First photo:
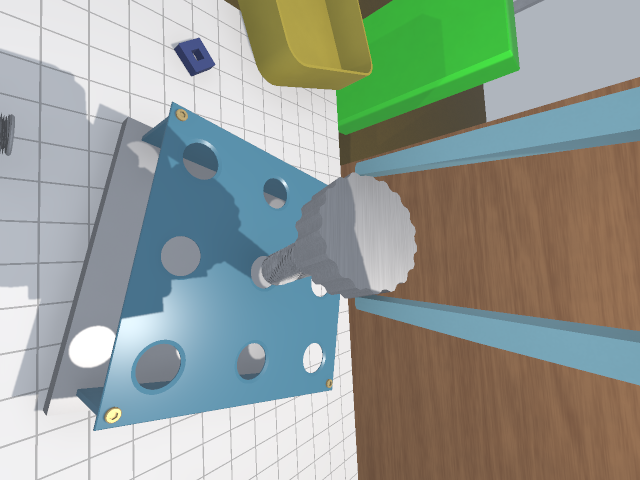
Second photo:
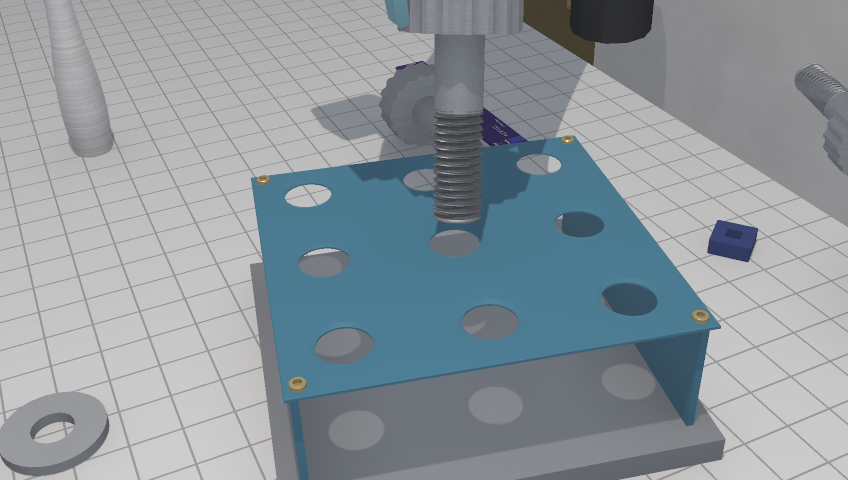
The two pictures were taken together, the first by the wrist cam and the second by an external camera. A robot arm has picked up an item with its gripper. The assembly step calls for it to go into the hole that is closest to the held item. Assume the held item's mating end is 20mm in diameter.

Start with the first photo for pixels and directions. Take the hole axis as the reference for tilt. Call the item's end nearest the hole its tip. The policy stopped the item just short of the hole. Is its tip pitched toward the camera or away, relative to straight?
Its tip is pitched away from the camera.
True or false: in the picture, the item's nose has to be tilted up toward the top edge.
True
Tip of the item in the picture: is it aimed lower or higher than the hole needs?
lower
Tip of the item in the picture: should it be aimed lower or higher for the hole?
higher
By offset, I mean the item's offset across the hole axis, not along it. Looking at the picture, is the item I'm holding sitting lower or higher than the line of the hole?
higher
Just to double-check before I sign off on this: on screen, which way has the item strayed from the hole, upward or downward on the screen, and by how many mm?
Upward, 1.2 mm
